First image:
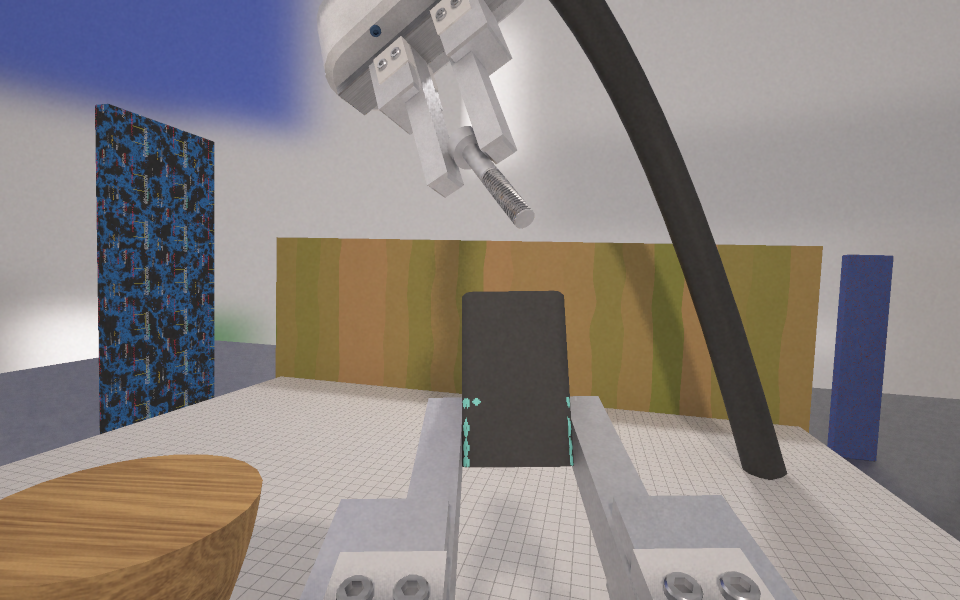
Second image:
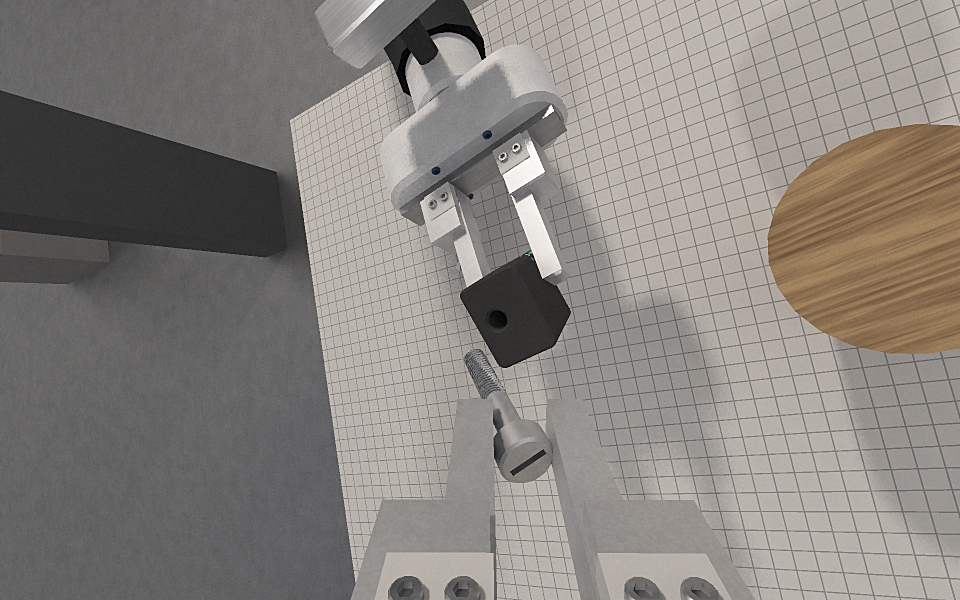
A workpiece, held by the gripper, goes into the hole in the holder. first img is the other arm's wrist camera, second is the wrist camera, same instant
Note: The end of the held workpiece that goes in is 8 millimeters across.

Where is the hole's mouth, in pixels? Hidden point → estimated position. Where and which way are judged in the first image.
(523,305)
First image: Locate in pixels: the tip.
(524,219)
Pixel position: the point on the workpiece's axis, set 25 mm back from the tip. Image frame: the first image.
(493,180)
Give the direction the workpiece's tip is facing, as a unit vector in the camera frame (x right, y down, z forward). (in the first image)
[0.40, 0.68, -0.61]
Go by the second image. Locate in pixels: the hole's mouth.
(496,320)
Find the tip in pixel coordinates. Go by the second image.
(474,357)
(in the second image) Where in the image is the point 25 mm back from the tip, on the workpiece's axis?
(494,397)
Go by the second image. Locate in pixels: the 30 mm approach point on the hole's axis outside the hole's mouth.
(473,344)
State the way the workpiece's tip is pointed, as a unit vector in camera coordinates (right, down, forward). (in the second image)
[-0.27, -0.39, 0.88]
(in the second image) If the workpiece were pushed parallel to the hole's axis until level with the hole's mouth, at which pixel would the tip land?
(498,331)
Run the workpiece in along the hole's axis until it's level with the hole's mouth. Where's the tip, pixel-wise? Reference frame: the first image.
(528,308)
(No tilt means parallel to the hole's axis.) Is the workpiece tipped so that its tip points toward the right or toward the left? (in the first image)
Its tip points toward the right.
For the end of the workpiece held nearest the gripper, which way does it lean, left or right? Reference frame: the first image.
left
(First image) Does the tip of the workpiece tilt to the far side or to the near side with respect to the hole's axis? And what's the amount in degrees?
near side, 24.9 deg
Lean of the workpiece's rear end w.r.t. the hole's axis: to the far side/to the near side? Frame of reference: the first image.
far side
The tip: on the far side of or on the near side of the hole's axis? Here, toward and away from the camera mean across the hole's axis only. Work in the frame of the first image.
far side
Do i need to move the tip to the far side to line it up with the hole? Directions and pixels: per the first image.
no
